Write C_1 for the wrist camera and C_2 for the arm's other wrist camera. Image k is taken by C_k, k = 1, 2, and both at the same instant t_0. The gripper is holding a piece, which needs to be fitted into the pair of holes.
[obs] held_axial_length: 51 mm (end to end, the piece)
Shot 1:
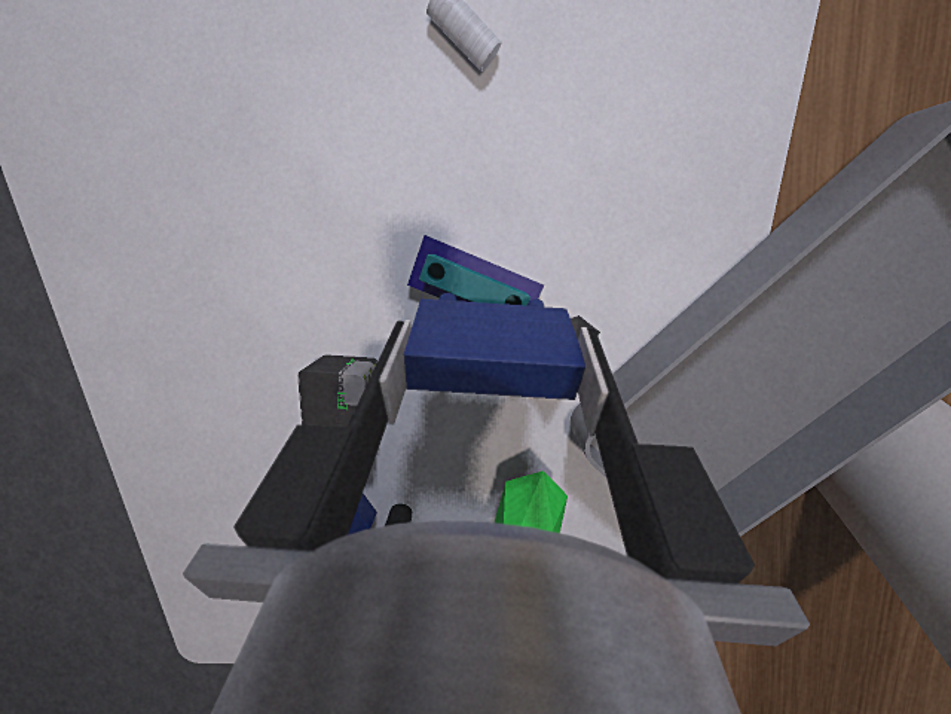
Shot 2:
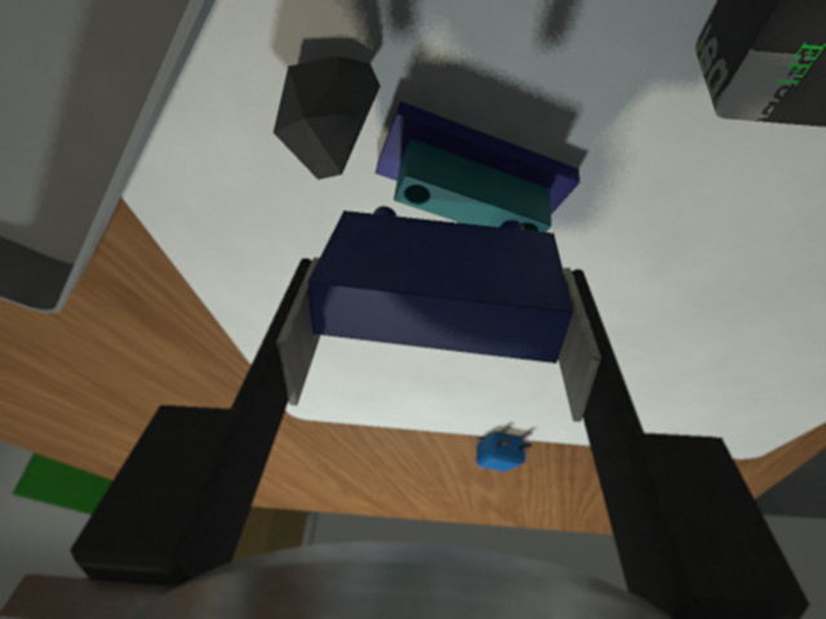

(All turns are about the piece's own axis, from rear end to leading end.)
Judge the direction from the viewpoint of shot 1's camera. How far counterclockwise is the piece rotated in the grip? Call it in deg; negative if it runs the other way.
-3
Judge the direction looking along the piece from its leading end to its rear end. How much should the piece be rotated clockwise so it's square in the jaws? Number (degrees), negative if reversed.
3
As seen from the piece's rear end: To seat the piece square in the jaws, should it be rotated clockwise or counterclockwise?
counterclockwise
